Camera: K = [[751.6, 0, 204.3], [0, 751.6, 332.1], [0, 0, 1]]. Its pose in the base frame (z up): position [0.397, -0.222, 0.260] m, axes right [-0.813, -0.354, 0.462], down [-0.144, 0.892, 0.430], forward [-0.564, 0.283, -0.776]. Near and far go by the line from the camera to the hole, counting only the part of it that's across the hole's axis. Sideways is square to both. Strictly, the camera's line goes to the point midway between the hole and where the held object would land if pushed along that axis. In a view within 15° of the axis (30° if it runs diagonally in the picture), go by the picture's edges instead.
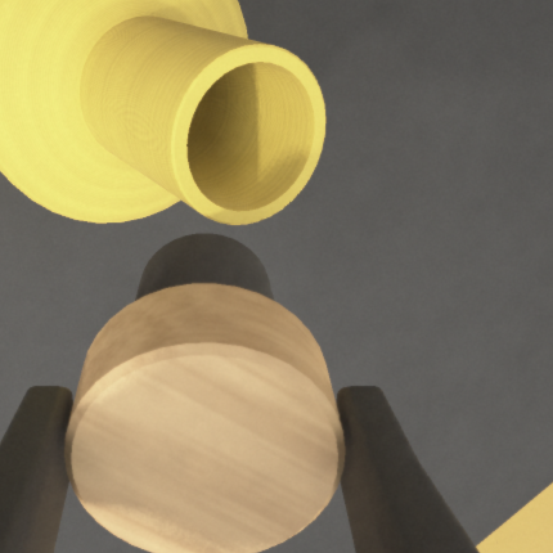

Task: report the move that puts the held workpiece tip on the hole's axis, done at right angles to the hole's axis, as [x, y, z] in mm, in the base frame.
[-2.1, -26.6, 0.0]

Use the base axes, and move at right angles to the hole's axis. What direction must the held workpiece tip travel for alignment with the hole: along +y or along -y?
-y

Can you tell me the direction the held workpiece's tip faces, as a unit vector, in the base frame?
[-0.41, -0.21, -0.89]

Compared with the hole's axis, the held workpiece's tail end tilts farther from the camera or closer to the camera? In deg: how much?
closer, 22°

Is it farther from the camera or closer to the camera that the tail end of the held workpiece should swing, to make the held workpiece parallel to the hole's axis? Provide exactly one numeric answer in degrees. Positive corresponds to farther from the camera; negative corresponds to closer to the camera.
22

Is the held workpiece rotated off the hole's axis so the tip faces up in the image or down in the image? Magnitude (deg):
up, 18°

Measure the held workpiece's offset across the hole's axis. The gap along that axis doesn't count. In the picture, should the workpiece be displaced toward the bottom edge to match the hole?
No

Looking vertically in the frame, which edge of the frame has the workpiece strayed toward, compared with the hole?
The bottom edge
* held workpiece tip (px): (204, 293)
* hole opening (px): (253, 139)
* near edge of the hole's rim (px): (200, 100)
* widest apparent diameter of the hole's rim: 153 px
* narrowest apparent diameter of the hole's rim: 123 px
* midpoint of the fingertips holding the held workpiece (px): (204, 416)
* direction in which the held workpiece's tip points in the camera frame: [0.00, -0.51, 0.86]
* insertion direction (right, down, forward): [-0.46, -0.43, 0.78]
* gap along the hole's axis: 0.006 m
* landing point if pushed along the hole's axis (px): (188, 280)
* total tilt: 28°
